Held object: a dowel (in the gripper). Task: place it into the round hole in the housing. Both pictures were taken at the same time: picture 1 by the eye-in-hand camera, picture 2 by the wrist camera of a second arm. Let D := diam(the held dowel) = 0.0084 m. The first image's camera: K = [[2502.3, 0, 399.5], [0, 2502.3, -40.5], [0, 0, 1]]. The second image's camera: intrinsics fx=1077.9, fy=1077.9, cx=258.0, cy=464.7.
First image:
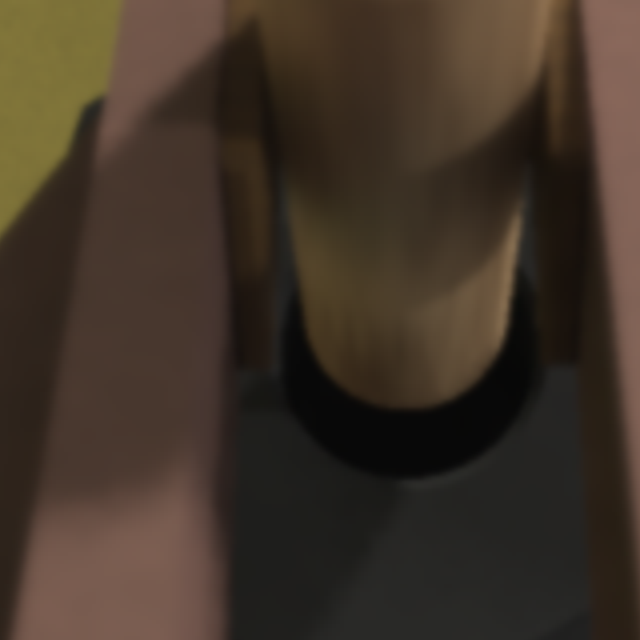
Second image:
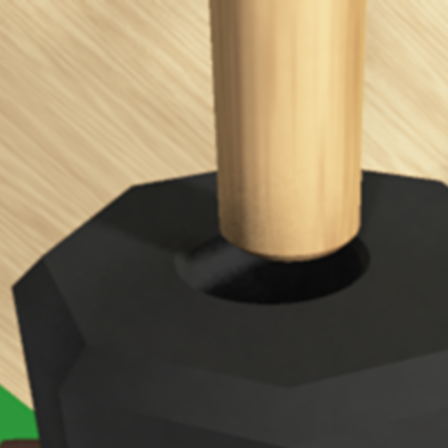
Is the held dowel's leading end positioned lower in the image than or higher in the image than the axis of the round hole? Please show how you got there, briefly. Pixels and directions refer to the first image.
Tip at (405, 313), round hole at (406, 347)
Gap along the axis ≈ 1.6 mm
Pushed straight in, it lands at (405, 322)
Its miss has a component of 24.4 px up in the image
Scale that way ≈ 23.06 px/mm
Offset = 24.4 / 23.06 = 1.1 mm
Final answer: Higher

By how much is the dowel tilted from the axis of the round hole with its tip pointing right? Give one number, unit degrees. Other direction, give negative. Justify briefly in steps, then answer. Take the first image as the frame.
Tip at (405, 313)
30 mm back along its center line: (403, 65)
If it were straight, that would be at (402, 65)
The difference has a component of 1.5 px right
At about 32.31 px/mm, that's 1.5 / 32.31 = 0.0 mm
Its rear end leans asin(0.0 / 30) = 0° that way
Final answer: 0

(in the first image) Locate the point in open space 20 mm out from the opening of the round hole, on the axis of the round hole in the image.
(404, 208)

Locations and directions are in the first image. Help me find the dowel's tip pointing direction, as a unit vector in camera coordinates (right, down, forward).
[0.00, 0.39, 0.92]

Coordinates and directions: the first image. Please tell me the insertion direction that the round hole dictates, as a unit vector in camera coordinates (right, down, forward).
[0.01, 0.39, 0.92]

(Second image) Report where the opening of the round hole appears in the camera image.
(272, 257)

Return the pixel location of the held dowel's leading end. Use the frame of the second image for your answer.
(289, 233)

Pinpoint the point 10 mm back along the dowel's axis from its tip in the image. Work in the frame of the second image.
(288, 66)

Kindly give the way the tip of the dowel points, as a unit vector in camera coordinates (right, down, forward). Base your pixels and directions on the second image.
[0.02, 0.79, 0.61]

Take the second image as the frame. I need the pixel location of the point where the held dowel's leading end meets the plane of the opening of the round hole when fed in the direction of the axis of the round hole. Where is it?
(289, 257)
